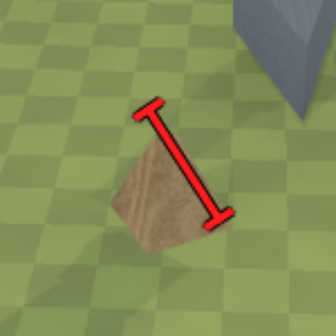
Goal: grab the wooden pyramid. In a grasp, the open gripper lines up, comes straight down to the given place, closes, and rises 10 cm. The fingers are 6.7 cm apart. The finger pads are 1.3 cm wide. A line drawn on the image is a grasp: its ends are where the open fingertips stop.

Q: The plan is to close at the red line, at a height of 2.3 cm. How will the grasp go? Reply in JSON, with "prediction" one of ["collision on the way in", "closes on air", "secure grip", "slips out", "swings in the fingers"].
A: {"prediction": "secure grip"}
